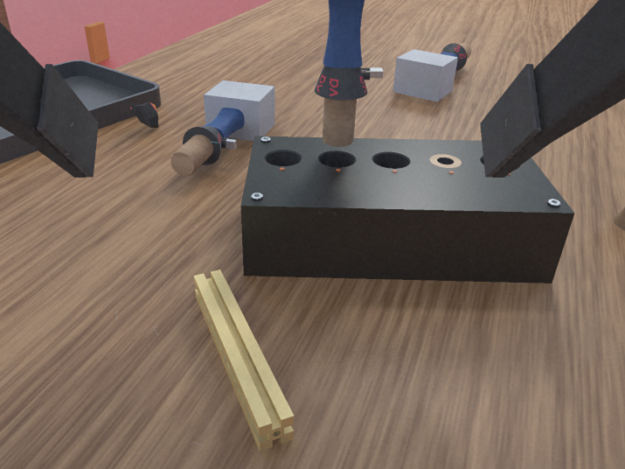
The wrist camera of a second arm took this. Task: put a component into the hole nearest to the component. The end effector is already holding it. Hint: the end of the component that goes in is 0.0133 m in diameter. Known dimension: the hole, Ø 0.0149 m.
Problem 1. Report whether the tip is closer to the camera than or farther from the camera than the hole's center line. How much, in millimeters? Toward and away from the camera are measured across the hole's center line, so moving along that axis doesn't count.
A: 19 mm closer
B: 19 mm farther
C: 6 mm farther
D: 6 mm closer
C
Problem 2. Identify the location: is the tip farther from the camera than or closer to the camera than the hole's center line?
farther
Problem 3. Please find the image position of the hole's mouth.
(337, 158)
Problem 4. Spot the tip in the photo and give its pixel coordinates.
(337, 140)
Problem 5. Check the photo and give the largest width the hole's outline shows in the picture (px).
35 px
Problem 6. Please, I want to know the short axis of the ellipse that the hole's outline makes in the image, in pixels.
15 px
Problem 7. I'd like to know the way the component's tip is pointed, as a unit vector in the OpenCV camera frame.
[-0.01, 0.85, 0.52]
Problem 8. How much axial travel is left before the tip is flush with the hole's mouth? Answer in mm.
6 mm
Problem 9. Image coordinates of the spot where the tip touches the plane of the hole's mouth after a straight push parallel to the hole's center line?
(337, 152)
